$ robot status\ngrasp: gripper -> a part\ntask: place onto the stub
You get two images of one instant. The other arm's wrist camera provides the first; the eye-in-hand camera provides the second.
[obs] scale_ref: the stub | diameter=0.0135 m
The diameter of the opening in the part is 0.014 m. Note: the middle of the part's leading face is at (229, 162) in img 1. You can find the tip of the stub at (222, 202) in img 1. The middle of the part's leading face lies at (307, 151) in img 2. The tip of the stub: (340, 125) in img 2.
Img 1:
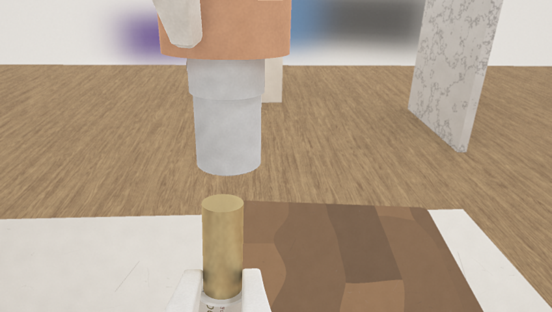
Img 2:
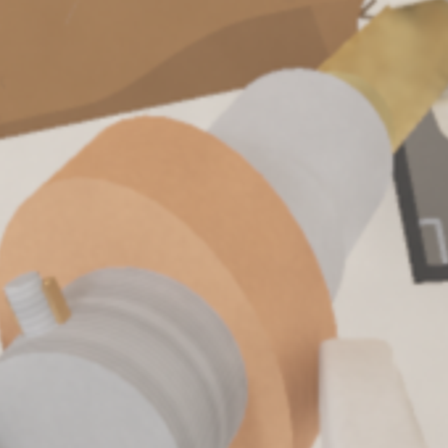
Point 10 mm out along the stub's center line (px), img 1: (222, 173)
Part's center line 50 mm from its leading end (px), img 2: (124, 392)
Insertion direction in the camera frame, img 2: [0.35, -0.24, 0.90]
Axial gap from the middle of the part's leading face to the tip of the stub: 14.8 mm
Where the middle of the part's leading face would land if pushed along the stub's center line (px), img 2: (353, 104)
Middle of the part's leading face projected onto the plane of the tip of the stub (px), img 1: (228, 206)
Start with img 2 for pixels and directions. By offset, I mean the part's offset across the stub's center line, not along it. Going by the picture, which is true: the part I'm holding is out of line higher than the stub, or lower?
higher
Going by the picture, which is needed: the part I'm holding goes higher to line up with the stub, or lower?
lower
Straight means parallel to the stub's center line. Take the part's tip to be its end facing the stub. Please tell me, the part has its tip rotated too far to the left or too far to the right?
Too far to the left.
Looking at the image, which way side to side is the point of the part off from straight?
Left
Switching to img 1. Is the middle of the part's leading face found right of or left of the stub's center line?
Right
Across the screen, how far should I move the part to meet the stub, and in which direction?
2.0 mm to the left
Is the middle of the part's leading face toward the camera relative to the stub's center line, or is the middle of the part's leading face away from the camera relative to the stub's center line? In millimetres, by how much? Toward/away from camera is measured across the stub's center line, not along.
Toward, 2.7 mm
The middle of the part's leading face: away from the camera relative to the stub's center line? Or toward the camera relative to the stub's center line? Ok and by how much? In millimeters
Toward, 2.7 mm
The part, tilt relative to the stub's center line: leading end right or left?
Right
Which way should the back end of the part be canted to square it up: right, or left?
It should be canted right.
